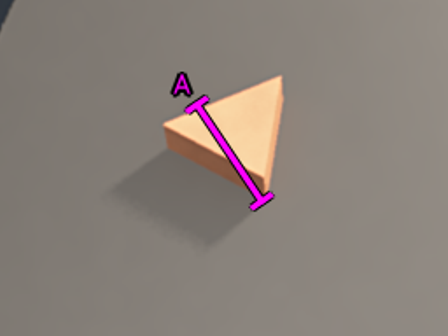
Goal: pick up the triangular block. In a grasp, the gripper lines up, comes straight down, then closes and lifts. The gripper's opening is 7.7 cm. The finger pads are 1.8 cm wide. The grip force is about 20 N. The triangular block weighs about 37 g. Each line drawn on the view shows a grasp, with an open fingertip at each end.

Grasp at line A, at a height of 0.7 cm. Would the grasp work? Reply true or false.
true
